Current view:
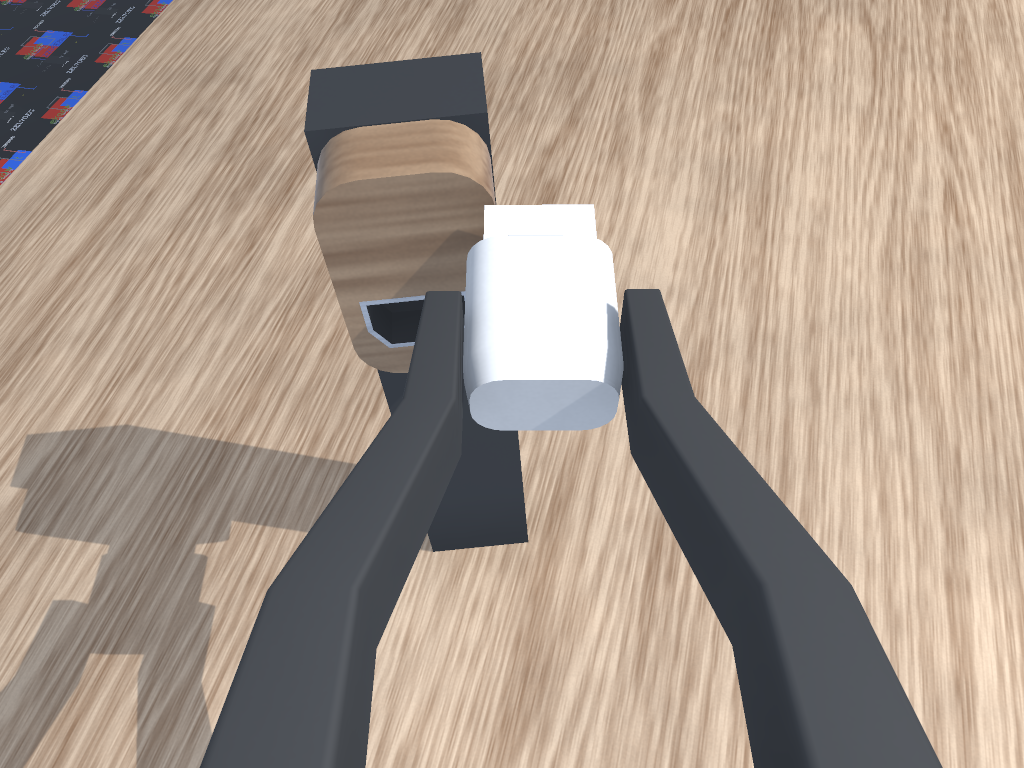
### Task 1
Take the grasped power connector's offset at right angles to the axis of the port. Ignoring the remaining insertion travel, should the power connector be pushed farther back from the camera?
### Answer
Yes.
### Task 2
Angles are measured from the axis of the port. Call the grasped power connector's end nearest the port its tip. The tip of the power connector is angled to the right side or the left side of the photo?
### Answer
It is angled to the right side.
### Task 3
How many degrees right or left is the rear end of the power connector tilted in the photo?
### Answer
4.5° left.
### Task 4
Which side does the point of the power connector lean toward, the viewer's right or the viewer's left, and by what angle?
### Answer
The viewer's right, 4.5°
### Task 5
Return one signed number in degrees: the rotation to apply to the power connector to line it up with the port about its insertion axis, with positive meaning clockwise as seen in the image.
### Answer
-3.4
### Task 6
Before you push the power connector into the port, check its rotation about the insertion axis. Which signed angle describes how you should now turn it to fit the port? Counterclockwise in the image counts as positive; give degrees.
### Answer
+3.4°
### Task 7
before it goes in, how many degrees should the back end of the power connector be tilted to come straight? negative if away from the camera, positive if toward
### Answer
+2.2°
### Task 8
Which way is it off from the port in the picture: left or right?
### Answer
Right
